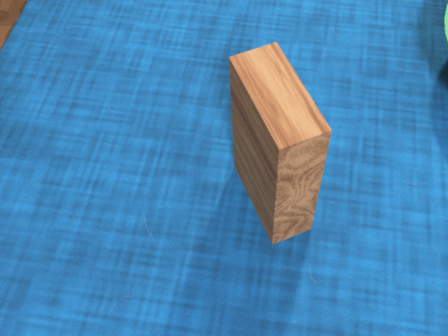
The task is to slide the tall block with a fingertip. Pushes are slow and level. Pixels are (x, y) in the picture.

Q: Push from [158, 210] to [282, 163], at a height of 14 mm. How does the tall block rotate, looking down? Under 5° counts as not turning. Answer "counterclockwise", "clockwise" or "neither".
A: clockwise

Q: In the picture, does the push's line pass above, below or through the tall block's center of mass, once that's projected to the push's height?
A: Above it

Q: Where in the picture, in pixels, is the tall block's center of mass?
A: [274, 151]

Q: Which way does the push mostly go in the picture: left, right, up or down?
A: right
